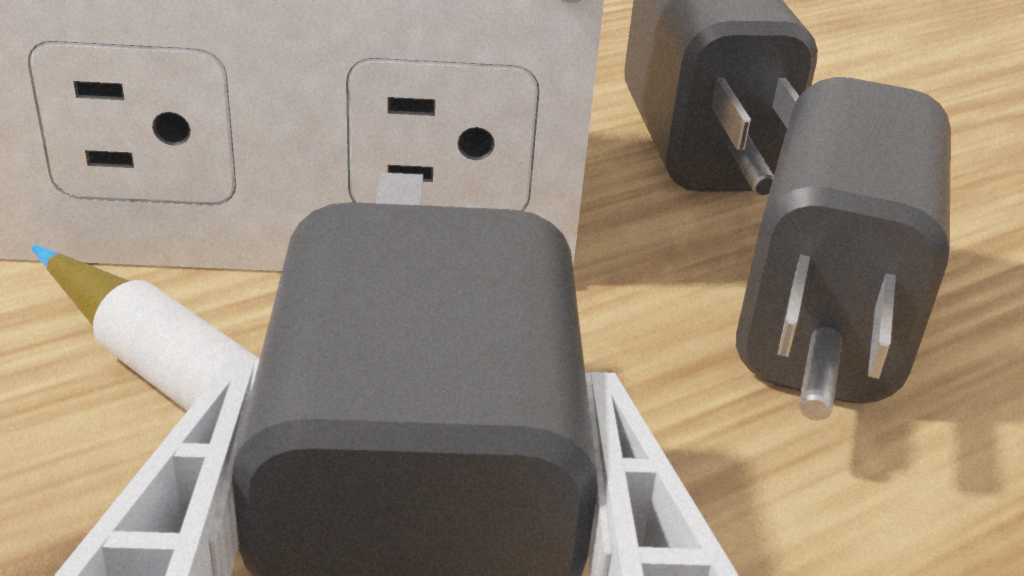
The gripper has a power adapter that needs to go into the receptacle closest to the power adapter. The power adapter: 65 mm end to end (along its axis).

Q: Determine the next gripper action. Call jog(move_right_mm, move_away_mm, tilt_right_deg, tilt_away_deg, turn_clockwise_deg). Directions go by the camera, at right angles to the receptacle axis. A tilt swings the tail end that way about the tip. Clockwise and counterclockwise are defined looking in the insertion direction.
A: jog(0.2, 0.2, 0, 0, 0)
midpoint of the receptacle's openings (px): (441, 142)
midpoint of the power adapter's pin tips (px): (435, 214)
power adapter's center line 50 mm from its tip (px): (420, 439)
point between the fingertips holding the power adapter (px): (423, 397)
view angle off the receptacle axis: 28 degrees
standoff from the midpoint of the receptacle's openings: 0.0238 m
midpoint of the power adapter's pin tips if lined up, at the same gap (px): (436, 216)
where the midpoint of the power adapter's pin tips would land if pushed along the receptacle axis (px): (440, 140)
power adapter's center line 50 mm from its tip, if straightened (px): (419, 441)
